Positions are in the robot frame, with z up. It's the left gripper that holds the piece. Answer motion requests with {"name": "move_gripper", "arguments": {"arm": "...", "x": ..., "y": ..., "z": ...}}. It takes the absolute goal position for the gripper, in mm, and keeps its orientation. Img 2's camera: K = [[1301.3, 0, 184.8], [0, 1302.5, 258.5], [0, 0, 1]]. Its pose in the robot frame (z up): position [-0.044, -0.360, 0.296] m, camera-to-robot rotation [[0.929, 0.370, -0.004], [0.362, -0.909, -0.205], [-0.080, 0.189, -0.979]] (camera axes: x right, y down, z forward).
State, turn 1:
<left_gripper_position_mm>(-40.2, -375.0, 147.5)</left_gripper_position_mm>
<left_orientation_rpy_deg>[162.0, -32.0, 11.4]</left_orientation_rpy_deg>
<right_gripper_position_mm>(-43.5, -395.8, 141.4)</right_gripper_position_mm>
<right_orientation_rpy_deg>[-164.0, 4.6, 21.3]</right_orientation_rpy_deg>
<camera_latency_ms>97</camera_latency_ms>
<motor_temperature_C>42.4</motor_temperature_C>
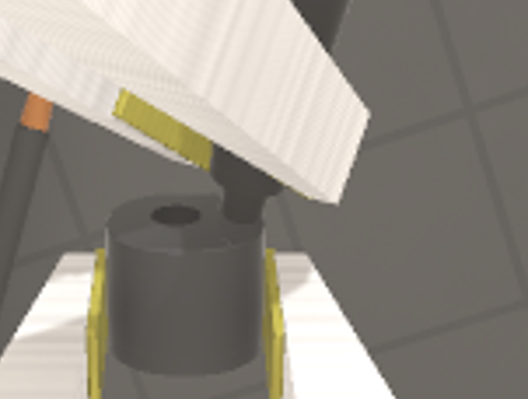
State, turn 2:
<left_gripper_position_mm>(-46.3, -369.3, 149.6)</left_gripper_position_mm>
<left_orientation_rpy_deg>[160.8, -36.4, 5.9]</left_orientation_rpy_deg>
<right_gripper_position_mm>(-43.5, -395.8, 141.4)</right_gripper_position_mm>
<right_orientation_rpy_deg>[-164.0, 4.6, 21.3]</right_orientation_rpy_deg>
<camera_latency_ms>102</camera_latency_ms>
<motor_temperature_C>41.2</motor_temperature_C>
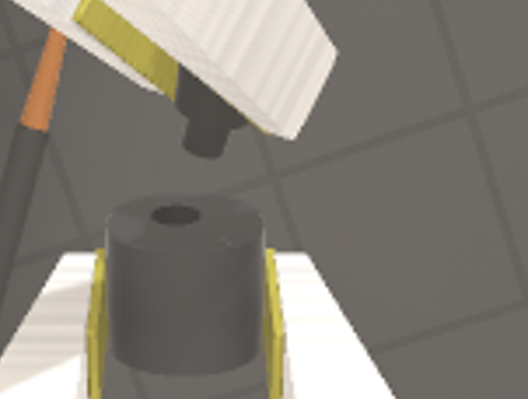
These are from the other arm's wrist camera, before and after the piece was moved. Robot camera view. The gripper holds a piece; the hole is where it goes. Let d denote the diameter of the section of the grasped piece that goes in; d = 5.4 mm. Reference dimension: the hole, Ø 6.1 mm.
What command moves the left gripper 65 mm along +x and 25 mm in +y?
{"name": "move_gripper", "arguments": {"arm": "left", "x": 18.7, "y": -344.3, "z": 149.6}}
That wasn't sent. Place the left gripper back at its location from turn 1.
{"name": "move_gripper", "arguments": {"arm": "left", "x": -40.2, "y": -375.0, "z": 147.5}}
